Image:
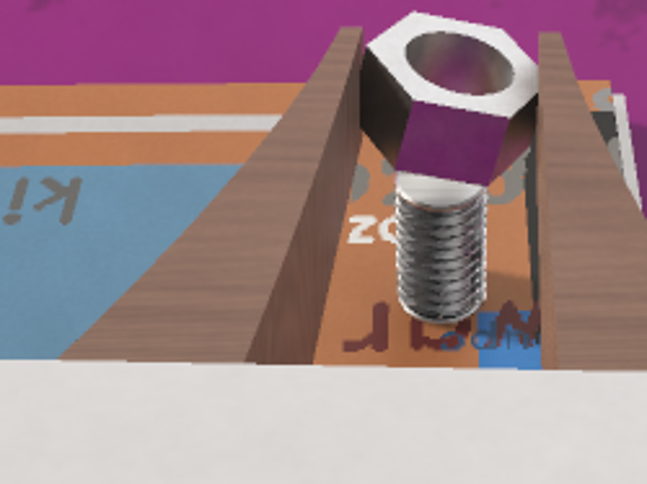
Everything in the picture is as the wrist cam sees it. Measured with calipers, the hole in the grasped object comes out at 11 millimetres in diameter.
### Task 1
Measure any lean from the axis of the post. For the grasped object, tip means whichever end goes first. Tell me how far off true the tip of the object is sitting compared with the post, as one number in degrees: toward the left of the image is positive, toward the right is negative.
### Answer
13.6°
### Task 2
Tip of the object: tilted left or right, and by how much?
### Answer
Left by 13.6°
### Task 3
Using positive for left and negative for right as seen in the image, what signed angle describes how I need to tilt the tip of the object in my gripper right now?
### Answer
-13.6°
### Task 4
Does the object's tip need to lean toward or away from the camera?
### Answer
It needs to lean away from the camera.
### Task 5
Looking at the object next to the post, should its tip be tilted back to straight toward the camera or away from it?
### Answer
Its tip should be tilted back away from the camera.
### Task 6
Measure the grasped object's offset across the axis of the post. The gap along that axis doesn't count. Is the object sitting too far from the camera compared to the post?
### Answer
No
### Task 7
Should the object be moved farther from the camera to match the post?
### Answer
Yes
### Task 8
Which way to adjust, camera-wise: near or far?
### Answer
Far.
